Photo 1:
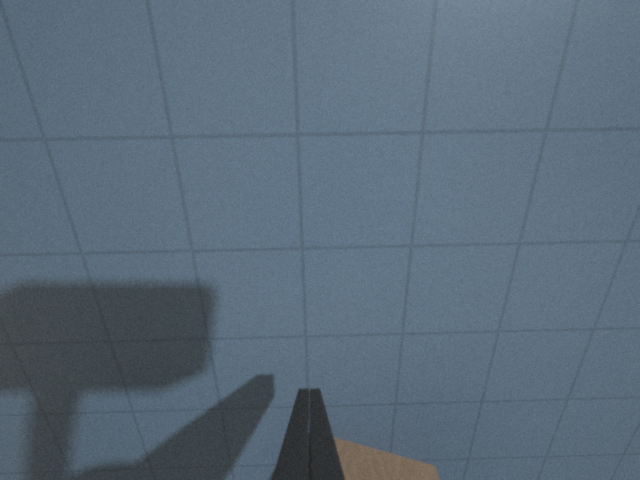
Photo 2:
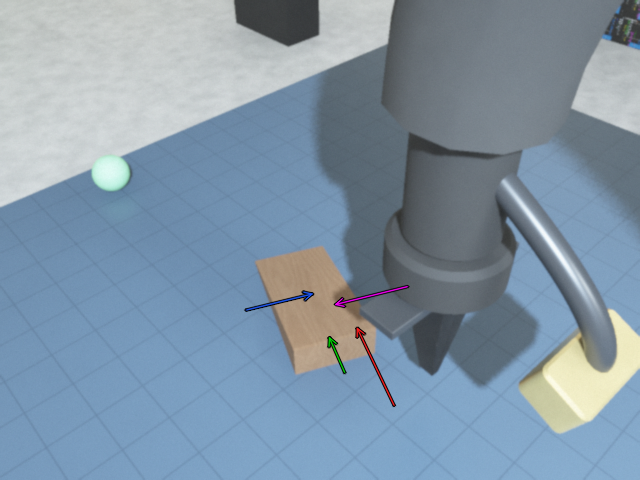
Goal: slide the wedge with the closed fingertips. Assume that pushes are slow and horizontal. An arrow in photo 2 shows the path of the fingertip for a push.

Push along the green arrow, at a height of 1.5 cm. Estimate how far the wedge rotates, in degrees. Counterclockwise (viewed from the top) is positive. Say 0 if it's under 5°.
0
